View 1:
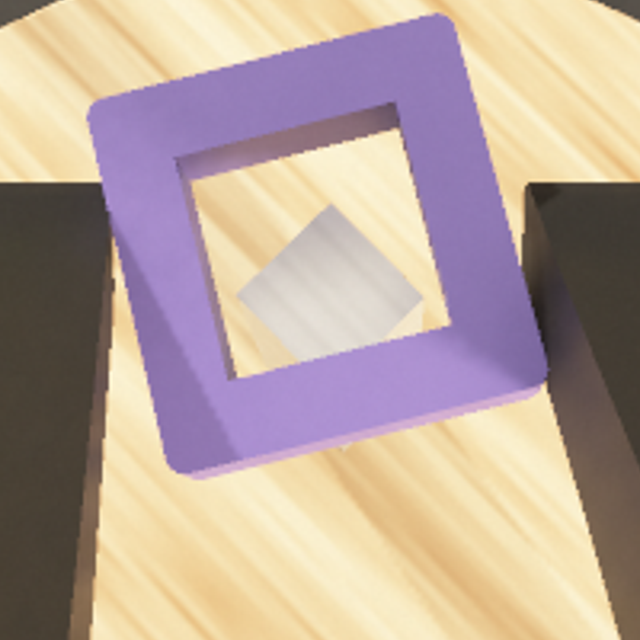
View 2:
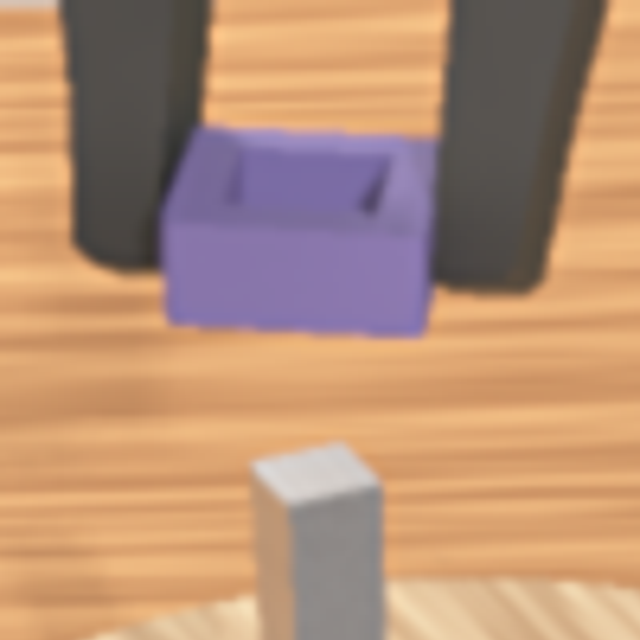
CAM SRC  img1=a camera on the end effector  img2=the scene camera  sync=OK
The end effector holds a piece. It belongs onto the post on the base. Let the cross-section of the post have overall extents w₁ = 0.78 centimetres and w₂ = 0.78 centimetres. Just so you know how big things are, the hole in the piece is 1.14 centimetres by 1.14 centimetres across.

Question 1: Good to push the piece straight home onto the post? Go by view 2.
No. Twist the piece 30 degrees counterclockwise, as seen from its upper end. Then slide it straight on.
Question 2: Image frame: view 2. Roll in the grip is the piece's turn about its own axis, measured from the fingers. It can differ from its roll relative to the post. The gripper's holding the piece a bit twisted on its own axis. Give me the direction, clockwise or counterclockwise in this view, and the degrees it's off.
Counterclockwise, 13°
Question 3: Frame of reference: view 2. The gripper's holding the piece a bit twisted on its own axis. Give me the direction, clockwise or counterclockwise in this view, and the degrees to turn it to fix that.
Clockwise, 13°
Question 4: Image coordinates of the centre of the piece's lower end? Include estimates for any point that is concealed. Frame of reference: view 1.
(320, 259)
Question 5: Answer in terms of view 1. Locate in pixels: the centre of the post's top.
(330, 296)
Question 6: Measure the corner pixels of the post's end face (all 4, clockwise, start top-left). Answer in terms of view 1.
(235, 295), (330, 202), (425, 297), (329, 391)
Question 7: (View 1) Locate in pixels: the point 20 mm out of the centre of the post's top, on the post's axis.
(321, 243)
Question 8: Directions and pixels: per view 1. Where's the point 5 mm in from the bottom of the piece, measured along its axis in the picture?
(315, 247)
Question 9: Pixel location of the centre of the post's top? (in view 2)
(315, 473)
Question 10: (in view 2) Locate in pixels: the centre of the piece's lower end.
(309, 283)
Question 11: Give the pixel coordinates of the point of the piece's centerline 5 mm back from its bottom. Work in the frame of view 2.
(309, 218)
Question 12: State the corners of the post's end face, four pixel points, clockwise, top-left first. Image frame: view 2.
(248, 463), (341, 442), (382, 483), (288, 503)
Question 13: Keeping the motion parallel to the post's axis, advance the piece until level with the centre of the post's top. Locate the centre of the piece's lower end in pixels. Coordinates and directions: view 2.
(318, 472)
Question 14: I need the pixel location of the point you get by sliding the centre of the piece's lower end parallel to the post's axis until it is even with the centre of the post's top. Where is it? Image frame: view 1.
(327, 298)
